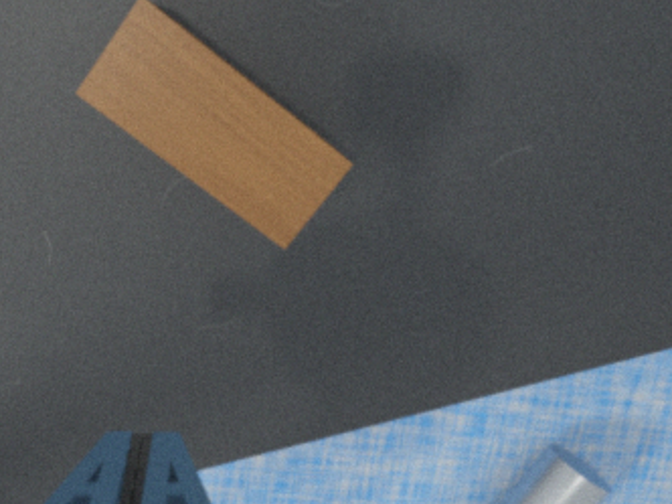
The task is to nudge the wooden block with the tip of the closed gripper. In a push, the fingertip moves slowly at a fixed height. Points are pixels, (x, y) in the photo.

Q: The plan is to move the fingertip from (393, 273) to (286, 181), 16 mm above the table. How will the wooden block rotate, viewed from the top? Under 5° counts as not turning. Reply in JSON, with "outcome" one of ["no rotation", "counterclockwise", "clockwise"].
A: {"outcome": "no rotation"}
